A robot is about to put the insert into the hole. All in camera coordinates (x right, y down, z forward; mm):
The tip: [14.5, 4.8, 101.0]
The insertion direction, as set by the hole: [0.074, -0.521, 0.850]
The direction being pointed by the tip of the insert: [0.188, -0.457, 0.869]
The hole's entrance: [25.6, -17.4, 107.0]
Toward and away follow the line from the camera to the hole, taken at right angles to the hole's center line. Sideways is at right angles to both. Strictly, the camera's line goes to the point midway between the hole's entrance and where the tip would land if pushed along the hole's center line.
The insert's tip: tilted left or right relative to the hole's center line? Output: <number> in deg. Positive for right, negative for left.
5

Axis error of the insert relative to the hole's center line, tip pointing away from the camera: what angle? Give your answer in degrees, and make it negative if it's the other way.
5

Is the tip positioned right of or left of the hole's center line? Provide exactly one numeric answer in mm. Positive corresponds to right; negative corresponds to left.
-14

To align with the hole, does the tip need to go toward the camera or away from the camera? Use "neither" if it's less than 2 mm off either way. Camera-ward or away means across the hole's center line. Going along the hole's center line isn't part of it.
Toward
